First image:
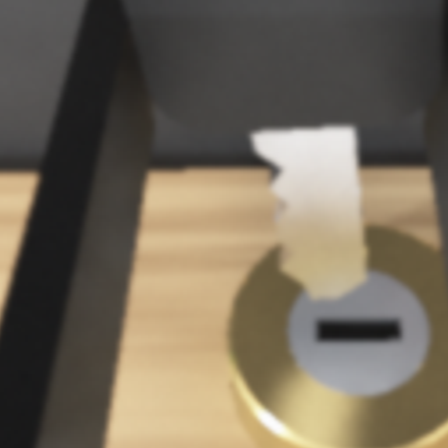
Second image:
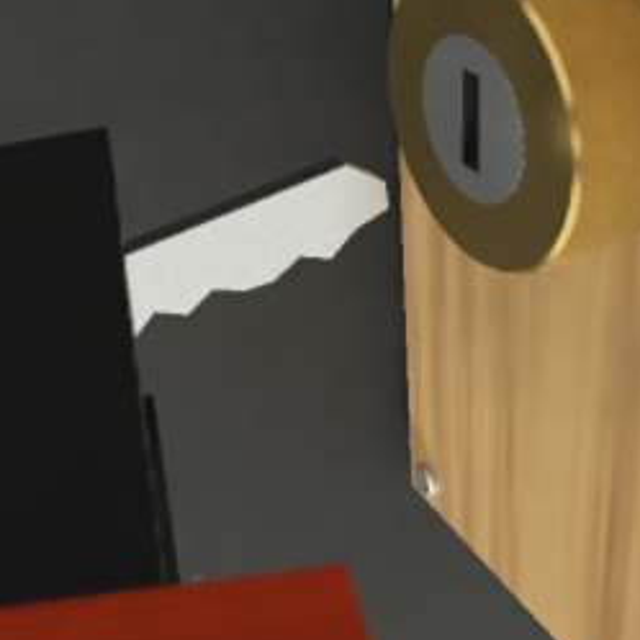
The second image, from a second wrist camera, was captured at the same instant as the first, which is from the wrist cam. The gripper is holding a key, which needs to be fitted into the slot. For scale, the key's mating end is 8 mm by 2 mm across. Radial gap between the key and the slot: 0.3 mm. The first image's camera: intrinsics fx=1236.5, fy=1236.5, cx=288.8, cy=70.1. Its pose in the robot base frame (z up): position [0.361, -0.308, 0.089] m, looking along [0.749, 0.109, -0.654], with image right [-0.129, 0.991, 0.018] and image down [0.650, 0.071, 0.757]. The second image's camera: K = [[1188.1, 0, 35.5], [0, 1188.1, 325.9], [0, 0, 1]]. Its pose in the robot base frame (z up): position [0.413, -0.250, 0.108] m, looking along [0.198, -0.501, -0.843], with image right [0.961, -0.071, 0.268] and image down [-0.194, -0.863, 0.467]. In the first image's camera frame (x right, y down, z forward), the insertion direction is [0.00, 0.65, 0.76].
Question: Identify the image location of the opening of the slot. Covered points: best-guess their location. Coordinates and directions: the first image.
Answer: [358, 330]
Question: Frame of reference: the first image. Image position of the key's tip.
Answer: [324, 289]
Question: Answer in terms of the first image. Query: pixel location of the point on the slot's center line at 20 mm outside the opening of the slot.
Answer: [368, 217]
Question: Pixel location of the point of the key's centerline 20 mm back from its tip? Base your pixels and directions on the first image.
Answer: [307, 164]
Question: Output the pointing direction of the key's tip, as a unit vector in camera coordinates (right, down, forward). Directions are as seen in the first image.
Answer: [0.09, 0.65, 0.76]
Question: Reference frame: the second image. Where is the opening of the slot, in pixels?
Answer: [470, 120]
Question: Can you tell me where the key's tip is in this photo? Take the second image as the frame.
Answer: [380, 190]
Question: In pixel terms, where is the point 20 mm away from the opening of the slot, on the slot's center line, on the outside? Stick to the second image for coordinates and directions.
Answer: [241, 192]
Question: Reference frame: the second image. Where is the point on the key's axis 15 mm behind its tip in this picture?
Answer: [211, 259]
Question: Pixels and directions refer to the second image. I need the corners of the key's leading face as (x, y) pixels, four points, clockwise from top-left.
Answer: [372, 172], [384, 182], [388, 207], [375, 198]
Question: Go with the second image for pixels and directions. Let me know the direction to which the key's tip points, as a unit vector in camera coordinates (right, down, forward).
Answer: [0.92, -0.38, 0.08]
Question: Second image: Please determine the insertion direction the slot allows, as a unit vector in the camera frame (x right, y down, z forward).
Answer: [0.94, -0.30, 0.13]
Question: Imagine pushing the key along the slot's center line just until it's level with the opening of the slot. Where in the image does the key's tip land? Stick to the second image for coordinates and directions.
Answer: [471, 161]
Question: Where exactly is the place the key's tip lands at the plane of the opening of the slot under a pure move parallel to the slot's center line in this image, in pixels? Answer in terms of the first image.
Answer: [323, 332]
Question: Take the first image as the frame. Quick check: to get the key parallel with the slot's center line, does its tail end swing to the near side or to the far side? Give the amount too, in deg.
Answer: 0.6 deg to the far side
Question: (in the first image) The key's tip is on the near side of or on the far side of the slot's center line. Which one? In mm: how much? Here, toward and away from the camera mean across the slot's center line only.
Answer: 0.5 mm to the near side
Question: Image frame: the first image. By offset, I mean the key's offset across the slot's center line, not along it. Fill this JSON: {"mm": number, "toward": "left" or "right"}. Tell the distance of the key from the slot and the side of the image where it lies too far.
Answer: {"mm": 3.5, "toward": "left"}
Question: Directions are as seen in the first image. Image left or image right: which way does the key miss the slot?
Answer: Image left
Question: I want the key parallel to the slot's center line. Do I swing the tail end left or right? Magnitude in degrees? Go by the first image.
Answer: 5.3 deg right
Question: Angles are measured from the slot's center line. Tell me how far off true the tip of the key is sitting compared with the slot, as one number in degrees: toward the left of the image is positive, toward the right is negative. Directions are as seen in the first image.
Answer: -5.3°
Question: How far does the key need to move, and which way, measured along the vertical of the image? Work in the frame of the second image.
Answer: 3.1 mm toward the top
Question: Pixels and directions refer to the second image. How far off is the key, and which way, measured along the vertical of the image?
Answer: 3.1 mm toward the bottom
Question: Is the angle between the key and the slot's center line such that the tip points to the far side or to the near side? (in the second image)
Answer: Near side
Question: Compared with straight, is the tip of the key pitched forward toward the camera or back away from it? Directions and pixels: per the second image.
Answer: The tip is pitched forward toward the camera.
